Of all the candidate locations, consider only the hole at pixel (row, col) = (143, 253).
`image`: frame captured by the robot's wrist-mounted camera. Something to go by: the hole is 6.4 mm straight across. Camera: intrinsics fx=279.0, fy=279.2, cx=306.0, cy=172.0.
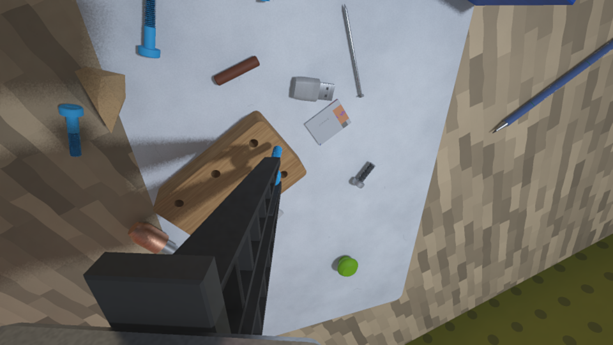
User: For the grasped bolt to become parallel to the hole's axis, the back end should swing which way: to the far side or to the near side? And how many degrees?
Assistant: near side, 1 degree

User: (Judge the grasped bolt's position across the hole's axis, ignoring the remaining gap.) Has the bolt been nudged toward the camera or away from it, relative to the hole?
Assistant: Away from it

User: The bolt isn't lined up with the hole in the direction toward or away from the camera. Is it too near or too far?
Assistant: Too far

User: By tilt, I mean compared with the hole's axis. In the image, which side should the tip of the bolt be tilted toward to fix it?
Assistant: Left

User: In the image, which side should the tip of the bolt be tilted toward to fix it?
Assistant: Left
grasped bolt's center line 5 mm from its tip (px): (276, 153)
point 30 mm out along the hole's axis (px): (259, 163)
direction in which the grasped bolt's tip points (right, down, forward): [0.06, -0.60, 0.80]
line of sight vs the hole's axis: 25 degrees
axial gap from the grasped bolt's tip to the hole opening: 12 mm
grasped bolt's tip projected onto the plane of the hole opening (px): (274, 141)
